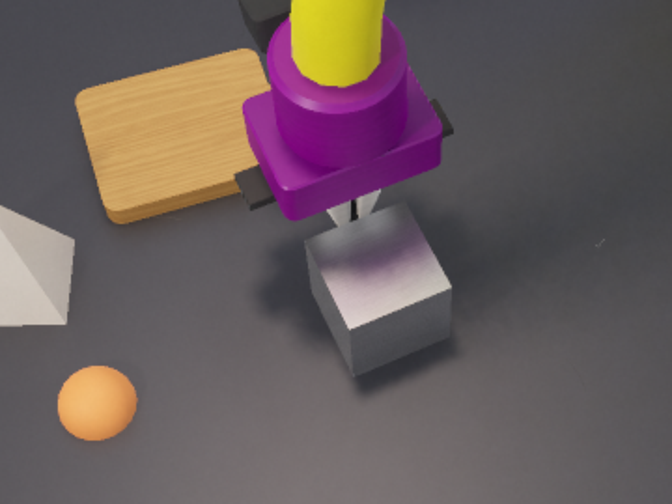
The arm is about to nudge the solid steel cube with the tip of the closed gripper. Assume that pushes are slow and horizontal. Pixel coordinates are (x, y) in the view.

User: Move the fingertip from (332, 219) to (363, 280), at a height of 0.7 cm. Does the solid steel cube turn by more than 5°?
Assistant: No
